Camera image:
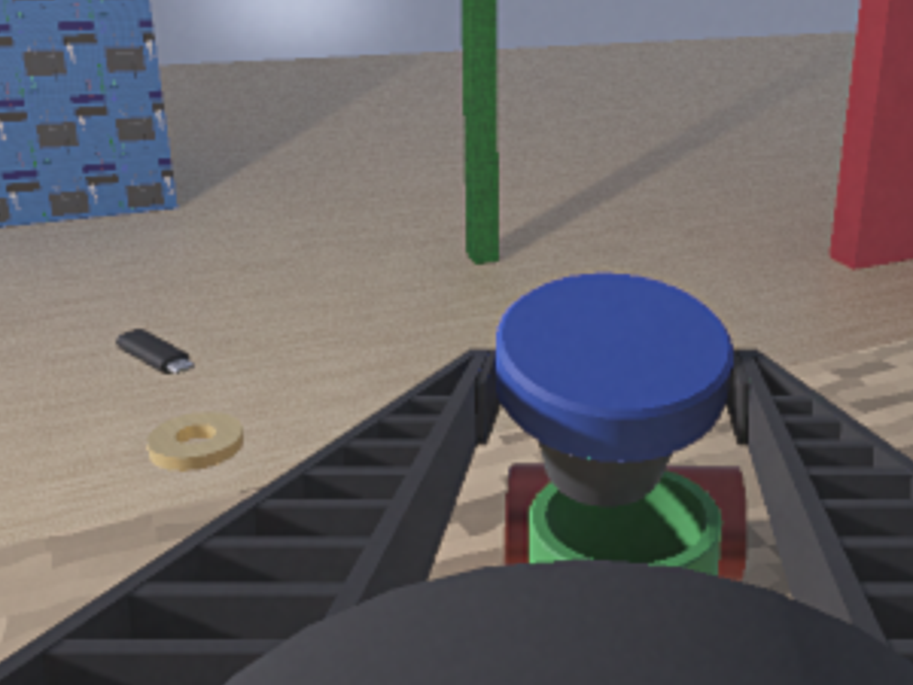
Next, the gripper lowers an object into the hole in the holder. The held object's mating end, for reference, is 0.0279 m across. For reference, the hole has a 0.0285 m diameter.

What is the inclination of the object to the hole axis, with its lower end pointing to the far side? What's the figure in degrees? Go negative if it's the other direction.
11.4

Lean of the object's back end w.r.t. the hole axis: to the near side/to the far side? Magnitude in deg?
11.4 degrees to the near side

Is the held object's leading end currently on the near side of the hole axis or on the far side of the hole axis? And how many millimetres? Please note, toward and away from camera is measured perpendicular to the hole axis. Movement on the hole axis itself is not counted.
5.9 mm to the far side

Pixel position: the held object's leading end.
(604, 463)

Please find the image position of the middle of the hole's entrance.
(626, 513)

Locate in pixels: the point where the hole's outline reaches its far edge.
(627, 469)

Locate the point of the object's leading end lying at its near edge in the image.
(601, 506)

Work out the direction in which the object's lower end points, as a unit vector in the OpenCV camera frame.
[-0.08, 0.82, 0.56]

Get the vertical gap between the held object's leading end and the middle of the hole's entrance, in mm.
6.4

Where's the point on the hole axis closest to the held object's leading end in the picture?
(627, 482)

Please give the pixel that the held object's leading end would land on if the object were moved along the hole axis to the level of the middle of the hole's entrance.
(603, 493)

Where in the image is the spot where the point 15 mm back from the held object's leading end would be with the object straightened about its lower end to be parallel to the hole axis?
(606, 389)
